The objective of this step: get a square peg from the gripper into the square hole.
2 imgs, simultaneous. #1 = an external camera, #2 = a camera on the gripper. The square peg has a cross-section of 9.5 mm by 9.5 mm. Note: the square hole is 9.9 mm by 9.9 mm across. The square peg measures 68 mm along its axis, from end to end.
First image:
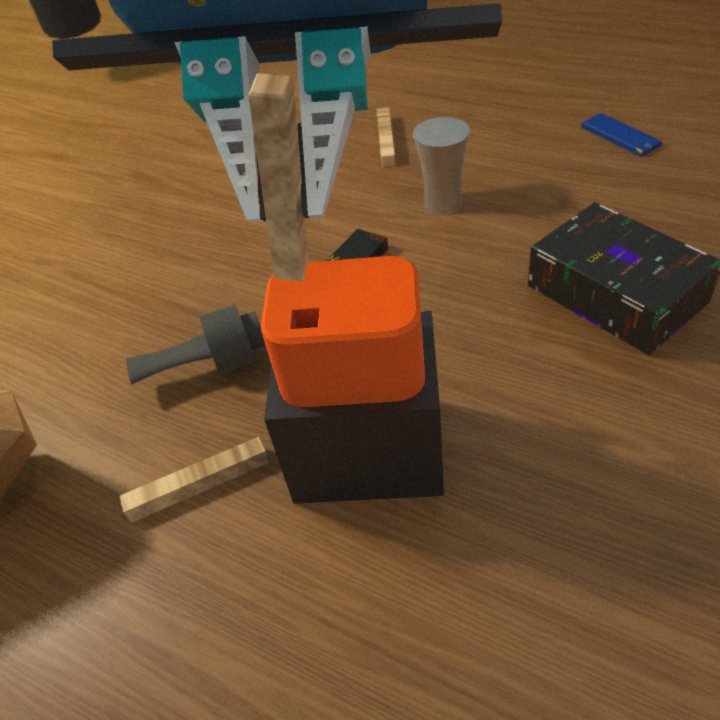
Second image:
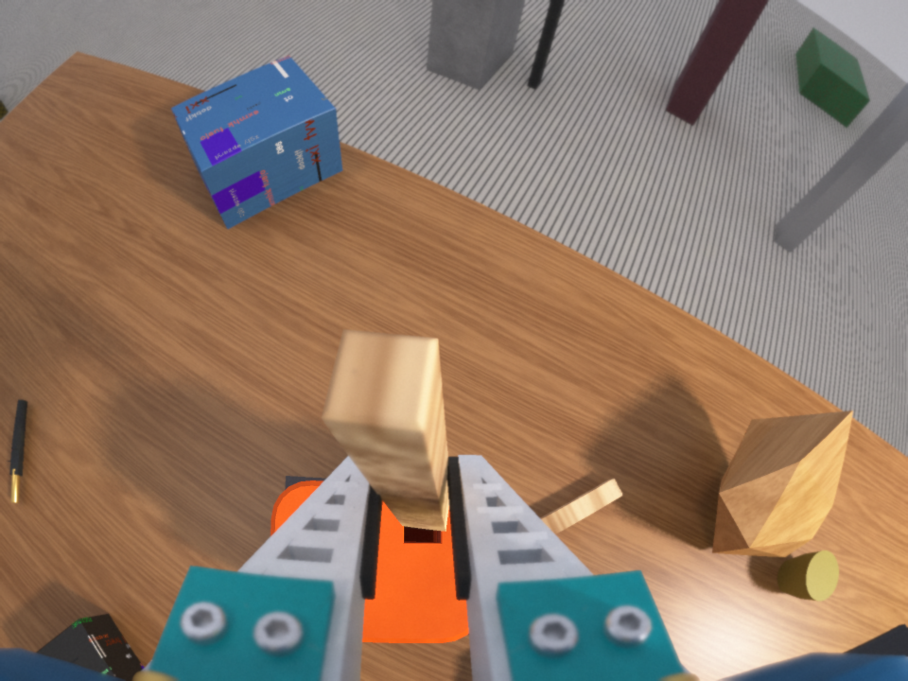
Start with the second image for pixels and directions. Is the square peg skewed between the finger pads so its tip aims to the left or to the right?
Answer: Right
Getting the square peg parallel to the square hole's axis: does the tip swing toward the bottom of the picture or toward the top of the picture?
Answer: Up
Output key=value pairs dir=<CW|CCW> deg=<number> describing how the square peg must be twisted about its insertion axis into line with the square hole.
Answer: dir=CCW deg=7
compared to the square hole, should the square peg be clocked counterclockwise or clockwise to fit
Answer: counterclockwise
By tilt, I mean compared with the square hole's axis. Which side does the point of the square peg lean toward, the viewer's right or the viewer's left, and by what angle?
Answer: The viewer's right, 7°
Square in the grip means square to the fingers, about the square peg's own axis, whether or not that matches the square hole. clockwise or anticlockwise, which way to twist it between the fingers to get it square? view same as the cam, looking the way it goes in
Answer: anticlockwise
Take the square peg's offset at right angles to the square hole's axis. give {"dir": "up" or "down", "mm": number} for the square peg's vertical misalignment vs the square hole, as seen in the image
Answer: {"dir": "up", "mm": 3.1}
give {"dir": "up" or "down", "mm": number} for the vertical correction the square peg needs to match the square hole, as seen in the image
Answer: {"dir": "down", "mm": 3.1}
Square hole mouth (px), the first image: (305, 318)
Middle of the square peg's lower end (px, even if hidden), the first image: (291, 270)
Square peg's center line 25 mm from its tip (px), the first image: (285, 213)
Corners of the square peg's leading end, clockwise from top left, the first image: (282, 260), (306, 263), (301, 281), (277, 278)
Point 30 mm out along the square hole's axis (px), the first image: (289, 252)
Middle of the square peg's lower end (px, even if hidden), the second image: (427, 508)
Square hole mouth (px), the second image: (422, 524)
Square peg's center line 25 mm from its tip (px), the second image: (417, 482)
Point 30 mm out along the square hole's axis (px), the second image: (428, 521)
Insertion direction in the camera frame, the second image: [-0.10, 0.38, 0.92]
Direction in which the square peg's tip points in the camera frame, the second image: [0.01, 0.49, 0.87]
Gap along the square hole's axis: 24.7 mm
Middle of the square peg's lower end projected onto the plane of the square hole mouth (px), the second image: (422, 513)
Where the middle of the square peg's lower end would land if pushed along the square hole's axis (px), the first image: (304, 324)
